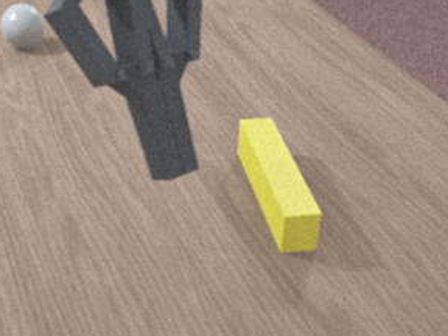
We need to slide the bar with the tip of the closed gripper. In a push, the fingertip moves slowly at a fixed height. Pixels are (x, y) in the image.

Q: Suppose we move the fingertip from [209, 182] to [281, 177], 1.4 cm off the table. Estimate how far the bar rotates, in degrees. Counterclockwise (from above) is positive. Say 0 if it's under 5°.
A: -18
